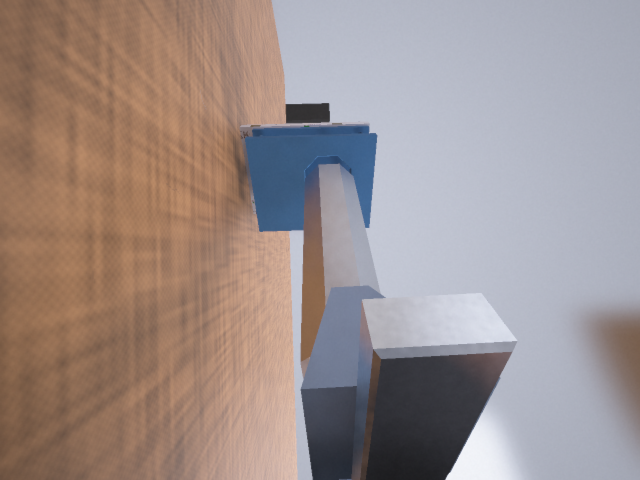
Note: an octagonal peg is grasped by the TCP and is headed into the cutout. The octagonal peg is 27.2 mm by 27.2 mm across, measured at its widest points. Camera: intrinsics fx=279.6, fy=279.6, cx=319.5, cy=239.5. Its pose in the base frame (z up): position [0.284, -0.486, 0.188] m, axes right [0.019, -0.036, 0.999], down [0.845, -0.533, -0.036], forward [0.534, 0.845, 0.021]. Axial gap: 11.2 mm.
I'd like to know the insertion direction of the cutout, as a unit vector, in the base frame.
[0.00, 1.00, 0.00]
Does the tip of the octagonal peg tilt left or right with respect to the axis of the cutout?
Right
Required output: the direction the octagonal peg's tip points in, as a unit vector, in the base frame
[-0.17, 0.99, 0.01]
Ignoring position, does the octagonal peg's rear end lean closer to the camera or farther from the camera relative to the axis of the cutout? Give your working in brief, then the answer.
Tip at [329, 186]
50 mm back along its center line: [335, 245]
If it were straight, that would be at [336, 229]
The difference has a component of 15.9 px farther from the camera
At about 1.96 px/mm, that's 15.9 / 1.96 = 8.1 mm
Its rear end leans asin(8.1 / 50) = 9° that way, so its tip points closer to the camera
=> Farther
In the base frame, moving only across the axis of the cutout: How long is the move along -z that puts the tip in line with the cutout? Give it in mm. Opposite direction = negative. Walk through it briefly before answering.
Move right ≈ 0.0 mm, along [-0.16, 0.00, 0.99]
Move farther from the camera ≈ 0.0 mm, along [0.99, 0.00, 0.16]
z: 0.0 × 0.99 + 0.0 × 0.16 = 0.0 mm
=> 0.0
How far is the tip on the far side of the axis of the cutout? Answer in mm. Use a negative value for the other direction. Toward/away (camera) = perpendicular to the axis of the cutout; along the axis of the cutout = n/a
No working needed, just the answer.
0.0
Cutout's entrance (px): [328, 179]
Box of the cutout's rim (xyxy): [305, 156, 350, 200]
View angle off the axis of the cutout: 20°
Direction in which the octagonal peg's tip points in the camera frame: [-0.03, -0.67, 0.74]
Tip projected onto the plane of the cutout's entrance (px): [328, 179]
